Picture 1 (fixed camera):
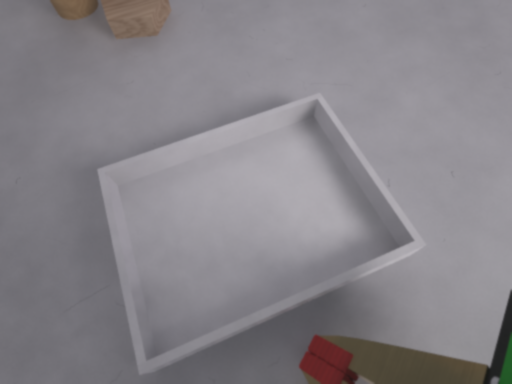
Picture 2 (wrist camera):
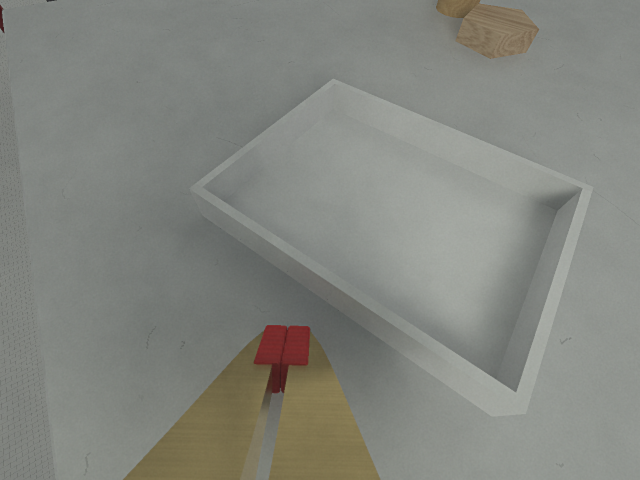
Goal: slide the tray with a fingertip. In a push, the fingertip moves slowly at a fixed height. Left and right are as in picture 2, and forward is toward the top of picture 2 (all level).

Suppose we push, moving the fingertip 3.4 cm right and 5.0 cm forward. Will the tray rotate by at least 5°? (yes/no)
no

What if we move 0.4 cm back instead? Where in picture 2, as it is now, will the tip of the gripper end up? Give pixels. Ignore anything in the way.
(287, 348)

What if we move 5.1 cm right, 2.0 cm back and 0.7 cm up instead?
(441, 398)

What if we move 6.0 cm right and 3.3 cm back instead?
(469, 445)

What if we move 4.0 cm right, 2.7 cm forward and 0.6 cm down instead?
(383, 280)

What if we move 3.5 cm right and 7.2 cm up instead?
(463, 231)
